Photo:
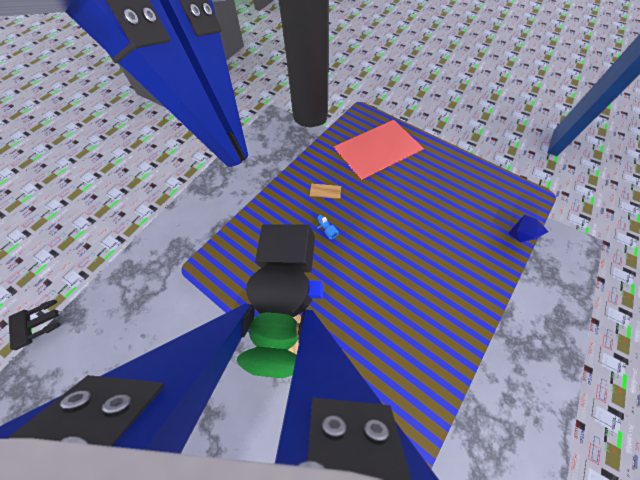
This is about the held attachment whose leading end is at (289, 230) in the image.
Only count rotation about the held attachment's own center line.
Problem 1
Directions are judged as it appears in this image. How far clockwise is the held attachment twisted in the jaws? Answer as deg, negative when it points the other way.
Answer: -12
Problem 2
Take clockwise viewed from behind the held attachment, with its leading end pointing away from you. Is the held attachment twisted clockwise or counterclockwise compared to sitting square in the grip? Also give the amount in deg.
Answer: counterclockwise, 12°
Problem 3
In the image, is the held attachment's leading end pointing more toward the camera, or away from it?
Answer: away
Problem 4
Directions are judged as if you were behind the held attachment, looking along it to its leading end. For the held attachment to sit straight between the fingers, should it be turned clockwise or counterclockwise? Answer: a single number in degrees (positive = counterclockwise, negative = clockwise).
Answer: -12
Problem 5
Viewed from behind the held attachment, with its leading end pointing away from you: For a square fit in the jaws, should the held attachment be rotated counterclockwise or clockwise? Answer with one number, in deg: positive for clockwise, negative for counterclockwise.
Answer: 12
